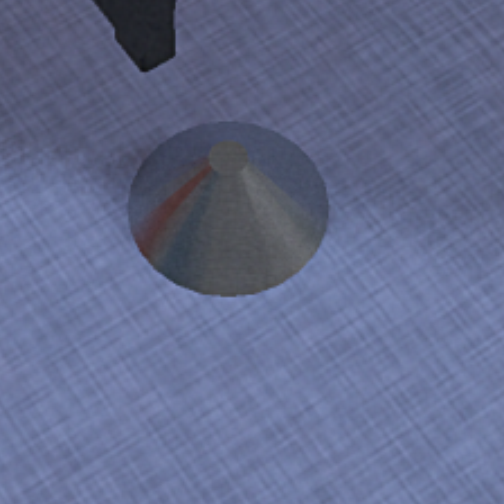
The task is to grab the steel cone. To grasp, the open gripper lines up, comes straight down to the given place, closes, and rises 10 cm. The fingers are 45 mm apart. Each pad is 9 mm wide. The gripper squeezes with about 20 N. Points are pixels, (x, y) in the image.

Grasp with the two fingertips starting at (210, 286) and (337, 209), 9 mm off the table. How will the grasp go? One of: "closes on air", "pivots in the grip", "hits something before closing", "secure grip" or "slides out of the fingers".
slides out of the fingers
